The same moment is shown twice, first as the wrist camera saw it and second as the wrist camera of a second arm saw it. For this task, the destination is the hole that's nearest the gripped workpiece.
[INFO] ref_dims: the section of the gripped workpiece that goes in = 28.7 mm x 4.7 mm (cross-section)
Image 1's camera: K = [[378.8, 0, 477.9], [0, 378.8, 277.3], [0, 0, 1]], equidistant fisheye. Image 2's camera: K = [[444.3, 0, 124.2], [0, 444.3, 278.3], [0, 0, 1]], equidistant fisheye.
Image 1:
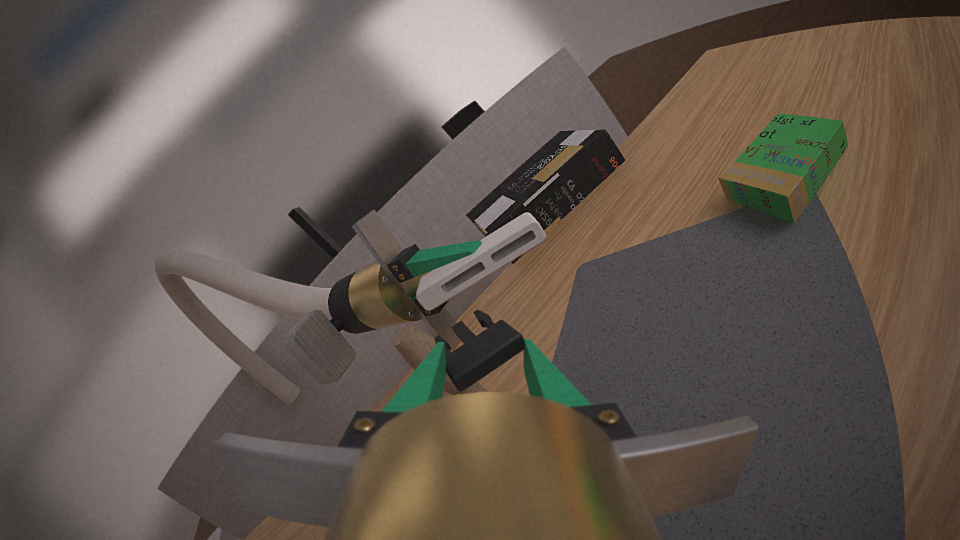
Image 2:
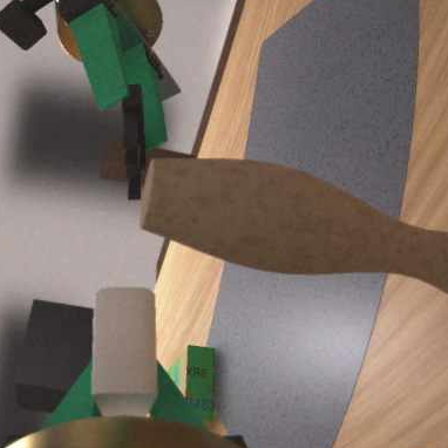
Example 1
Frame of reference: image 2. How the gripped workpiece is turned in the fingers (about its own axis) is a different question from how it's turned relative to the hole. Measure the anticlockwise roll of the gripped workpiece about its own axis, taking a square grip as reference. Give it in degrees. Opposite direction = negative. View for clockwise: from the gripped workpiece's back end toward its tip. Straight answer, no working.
27
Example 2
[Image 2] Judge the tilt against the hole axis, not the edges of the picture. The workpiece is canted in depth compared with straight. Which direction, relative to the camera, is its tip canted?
Toward the camera
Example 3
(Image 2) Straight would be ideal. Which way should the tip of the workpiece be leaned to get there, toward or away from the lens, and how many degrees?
Away from the lens, 19°
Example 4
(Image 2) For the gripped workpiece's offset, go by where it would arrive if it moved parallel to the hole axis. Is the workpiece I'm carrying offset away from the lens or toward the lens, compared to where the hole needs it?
It's offset toward the lens.
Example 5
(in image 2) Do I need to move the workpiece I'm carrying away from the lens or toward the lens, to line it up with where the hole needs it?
I need to move it away from the lens.
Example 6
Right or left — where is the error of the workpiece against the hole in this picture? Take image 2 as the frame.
Right
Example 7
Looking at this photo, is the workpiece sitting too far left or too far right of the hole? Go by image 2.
It's sitting too far right.
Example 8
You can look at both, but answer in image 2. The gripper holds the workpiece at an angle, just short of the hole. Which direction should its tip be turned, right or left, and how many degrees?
Right, 2 degrees
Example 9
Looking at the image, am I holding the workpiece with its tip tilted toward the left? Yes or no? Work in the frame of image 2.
Yes
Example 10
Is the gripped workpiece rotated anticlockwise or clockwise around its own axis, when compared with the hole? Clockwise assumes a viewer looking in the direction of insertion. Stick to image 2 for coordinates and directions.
clockwise
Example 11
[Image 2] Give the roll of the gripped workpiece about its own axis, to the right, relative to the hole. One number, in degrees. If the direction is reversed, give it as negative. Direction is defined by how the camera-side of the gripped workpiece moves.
-5
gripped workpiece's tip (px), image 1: [458, 327]
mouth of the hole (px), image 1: [463, 277]
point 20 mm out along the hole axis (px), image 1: [463, 289]
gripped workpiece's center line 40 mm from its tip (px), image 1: [487, 359]
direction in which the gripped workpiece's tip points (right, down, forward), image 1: [-0.33, -0.20, 0.92]
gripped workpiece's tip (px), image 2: [131, 172]
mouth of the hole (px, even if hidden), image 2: [123, 324]
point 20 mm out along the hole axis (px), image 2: [123, 267]
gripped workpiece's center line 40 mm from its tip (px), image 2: [134, 120]
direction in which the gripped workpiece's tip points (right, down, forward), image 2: [-0.05, 0.74, -0.67]
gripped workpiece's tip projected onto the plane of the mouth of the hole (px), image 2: [133, 320]
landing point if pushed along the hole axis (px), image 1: [459, 285]
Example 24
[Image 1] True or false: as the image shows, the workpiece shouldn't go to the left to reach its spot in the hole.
True
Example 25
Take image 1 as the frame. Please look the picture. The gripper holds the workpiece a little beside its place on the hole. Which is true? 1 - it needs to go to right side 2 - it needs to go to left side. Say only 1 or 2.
1
